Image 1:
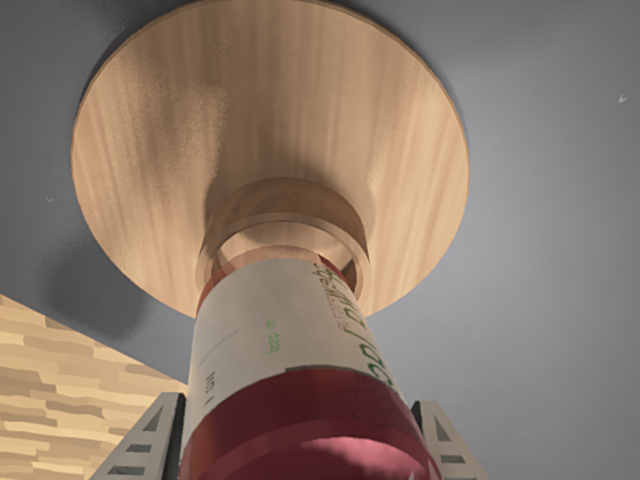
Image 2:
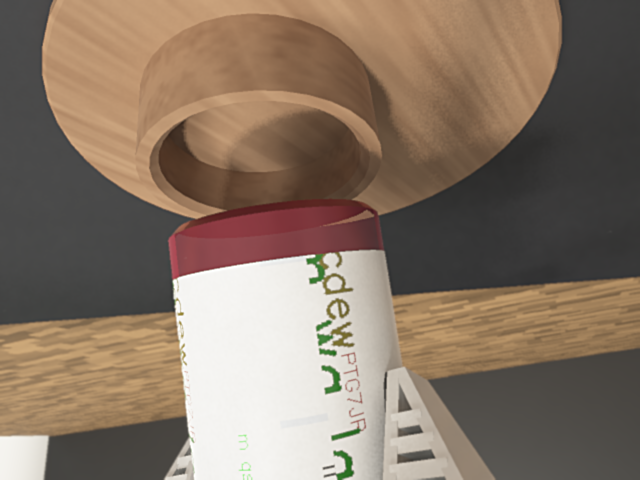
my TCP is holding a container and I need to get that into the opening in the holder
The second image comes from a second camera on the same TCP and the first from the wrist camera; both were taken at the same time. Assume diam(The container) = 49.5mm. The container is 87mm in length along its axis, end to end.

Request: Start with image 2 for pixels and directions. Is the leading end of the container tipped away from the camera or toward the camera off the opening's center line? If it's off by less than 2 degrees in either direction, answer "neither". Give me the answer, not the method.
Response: toward
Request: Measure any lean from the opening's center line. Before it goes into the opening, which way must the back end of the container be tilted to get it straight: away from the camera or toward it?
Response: The back end must be tilted 17° toward the camera.
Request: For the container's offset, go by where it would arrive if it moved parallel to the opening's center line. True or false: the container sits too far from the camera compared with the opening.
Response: False
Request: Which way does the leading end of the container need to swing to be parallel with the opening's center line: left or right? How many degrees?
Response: right, 4 degrees
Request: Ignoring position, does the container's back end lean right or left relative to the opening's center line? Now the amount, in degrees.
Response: right, 4 degrees
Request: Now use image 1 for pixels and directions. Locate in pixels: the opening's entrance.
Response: (284, 284)
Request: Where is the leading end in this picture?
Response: (276, 313)
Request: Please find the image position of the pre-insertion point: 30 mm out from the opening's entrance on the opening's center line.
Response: (280, 355)
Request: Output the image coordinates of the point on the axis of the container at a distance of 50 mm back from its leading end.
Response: (297, 430)
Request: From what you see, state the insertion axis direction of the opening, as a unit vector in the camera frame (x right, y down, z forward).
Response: [-0.02, -0.62, 0.78]
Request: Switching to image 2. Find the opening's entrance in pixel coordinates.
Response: (263, 173)
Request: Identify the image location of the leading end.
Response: (274, 221)
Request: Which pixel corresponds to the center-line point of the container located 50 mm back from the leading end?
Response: (303, 434)
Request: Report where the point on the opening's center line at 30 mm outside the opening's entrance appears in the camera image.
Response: (270, 285)
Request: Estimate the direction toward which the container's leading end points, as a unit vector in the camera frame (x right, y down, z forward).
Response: [-0.14, -0.98, 0.11]
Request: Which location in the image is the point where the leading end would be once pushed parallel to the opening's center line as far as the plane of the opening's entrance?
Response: (271, 171)
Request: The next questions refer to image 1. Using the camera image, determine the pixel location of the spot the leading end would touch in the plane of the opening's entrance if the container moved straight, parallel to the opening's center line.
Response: (278, 282)
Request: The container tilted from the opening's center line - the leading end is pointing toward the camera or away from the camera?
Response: away
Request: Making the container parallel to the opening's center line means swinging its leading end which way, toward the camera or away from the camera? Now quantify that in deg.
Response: toward, 16 degrees
